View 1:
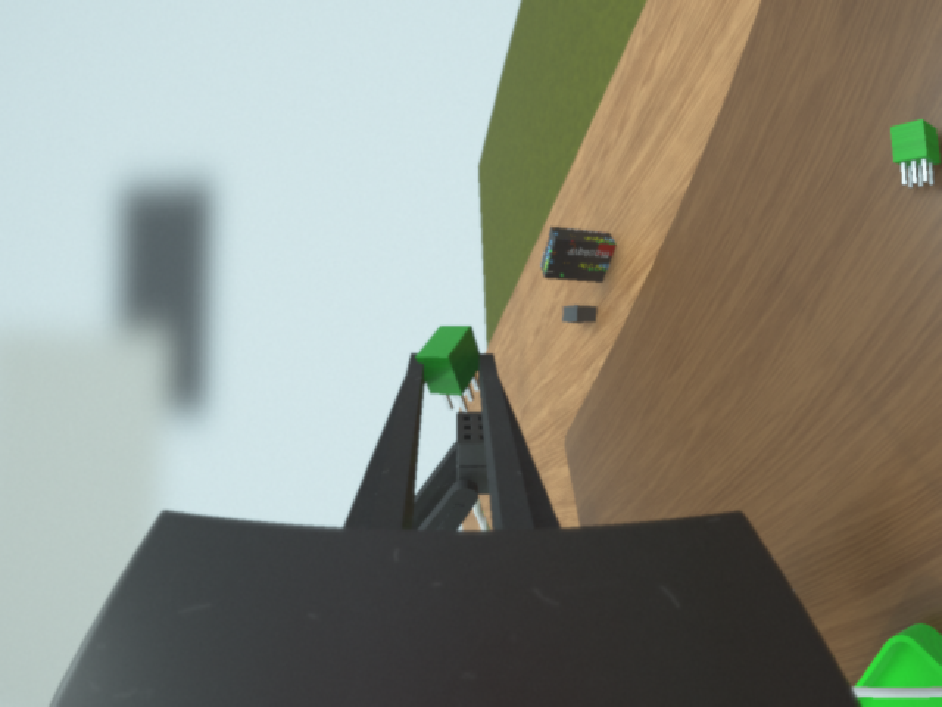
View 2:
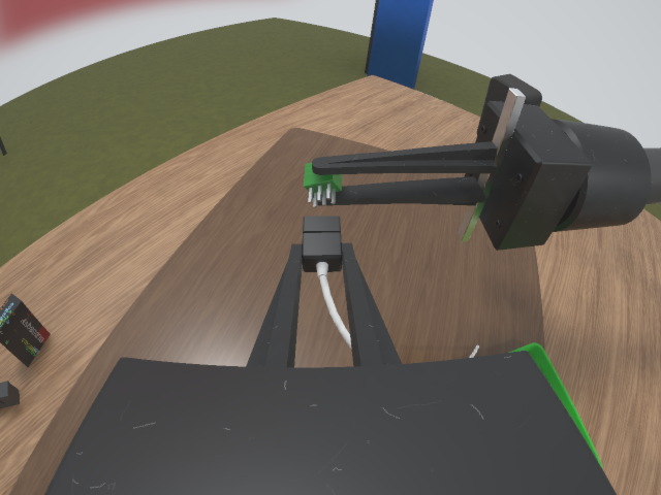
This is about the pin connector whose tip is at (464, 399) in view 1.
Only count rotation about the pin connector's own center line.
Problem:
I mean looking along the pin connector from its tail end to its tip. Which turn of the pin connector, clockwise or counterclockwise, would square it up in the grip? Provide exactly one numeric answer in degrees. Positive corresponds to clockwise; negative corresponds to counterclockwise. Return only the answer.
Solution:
-26
